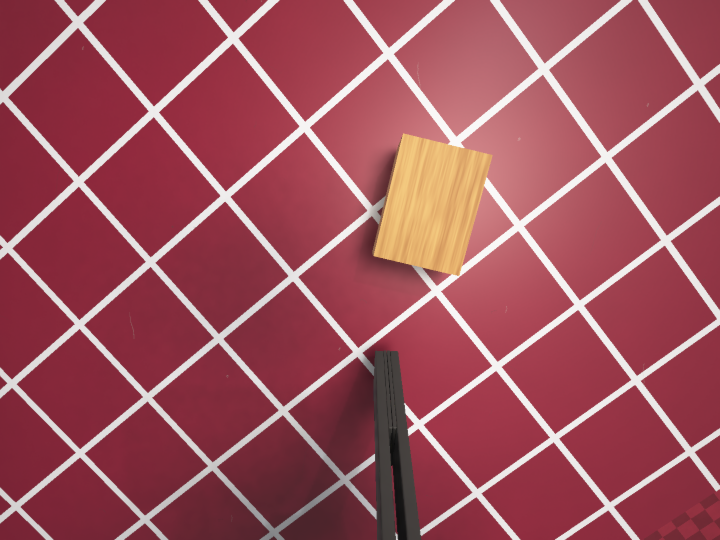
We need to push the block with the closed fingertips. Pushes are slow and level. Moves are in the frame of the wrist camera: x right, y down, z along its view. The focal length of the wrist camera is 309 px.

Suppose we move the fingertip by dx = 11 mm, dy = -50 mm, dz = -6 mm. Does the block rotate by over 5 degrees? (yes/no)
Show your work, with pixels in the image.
The push goes from [385, 369] to [414, 247].
In the image, it goes mostly up.
The center of mass is at [426, 208].
The push's line passes through the center of mass.
Pushing up, through the center of mass, slides it with almost no turn.
Answer: no
